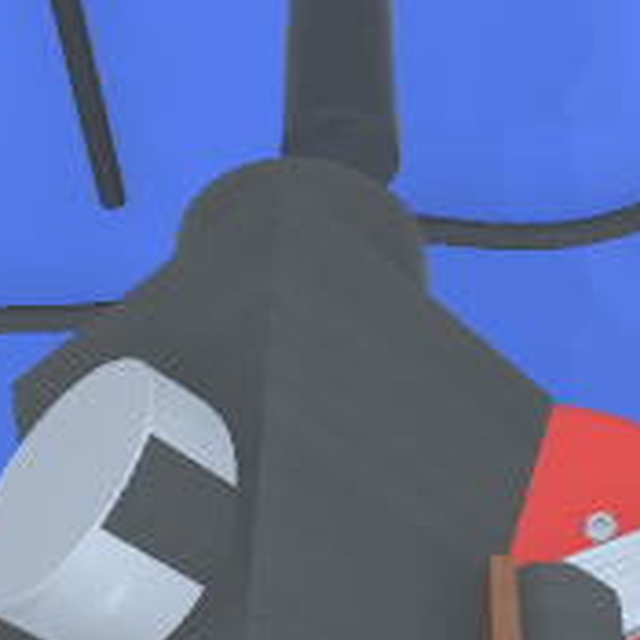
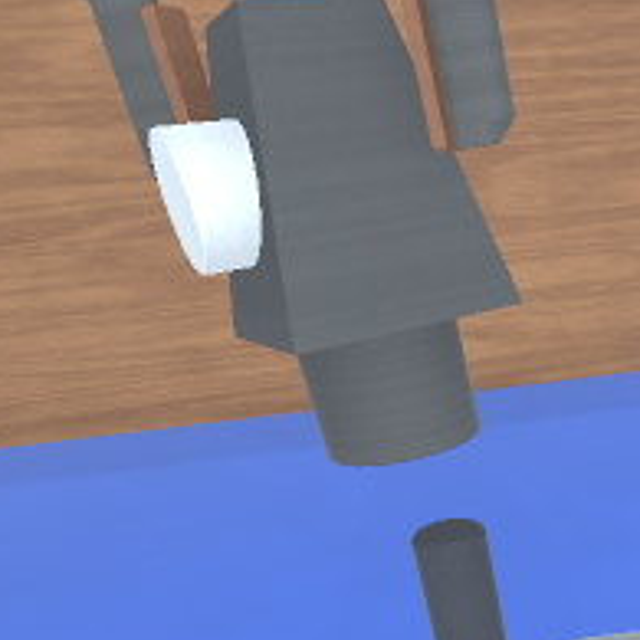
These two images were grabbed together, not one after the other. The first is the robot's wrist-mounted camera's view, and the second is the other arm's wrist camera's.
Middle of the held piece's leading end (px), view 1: x=302, y=257
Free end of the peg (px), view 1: x=340, y=161
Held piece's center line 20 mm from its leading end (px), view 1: x=284, y=447
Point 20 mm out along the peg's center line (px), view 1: x=341, y=321
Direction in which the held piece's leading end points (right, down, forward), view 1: [-0.07, -0.70, 0.71]
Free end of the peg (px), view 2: x=447, y=530
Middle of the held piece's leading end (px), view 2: x=405, y=442
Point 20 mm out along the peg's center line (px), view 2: x=415, y=378
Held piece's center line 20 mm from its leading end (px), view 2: x=360, y=272
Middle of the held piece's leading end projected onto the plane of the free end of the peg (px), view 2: x=426, y=532
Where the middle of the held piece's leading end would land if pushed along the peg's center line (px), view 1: x=305, y=164
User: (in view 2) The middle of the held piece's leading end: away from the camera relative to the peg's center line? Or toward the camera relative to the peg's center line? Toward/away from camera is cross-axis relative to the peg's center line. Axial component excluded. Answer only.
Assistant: Away
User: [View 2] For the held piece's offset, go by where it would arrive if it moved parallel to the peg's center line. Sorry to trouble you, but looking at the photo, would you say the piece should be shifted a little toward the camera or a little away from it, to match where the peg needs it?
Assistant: toward
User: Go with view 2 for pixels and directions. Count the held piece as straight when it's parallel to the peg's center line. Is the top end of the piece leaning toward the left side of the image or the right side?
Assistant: Left side
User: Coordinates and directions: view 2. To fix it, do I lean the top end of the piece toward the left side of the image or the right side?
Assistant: Right side
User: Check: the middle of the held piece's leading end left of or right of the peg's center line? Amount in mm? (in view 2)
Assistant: Left, 2.8 mm
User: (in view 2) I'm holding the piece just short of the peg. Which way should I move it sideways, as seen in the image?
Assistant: Right.
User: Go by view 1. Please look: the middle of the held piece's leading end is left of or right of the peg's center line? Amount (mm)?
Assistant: Left, 2.9 mm
